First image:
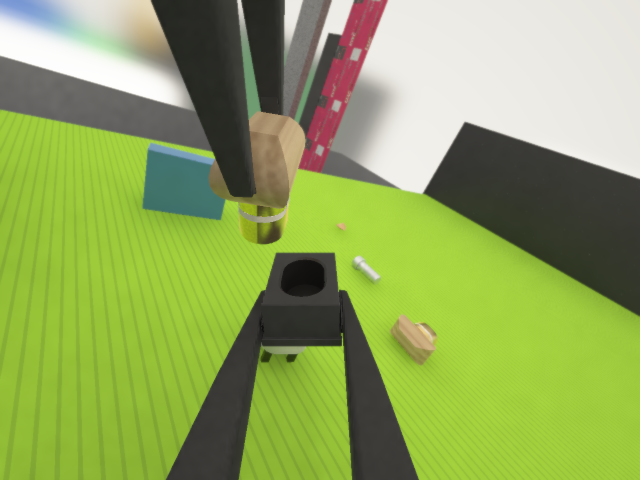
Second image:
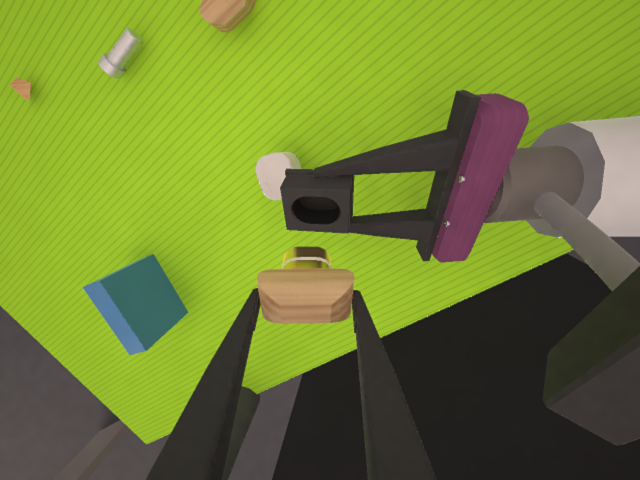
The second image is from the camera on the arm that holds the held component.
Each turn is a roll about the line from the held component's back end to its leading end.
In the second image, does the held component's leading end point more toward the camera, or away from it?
away
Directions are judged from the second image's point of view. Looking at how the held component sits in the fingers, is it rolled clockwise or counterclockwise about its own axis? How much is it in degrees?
0 degrees
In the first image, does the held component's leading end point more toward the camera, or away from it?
away
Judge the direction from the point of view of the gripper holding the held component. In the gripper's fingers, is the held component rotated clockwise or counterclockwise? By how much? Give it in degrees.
0 degrees
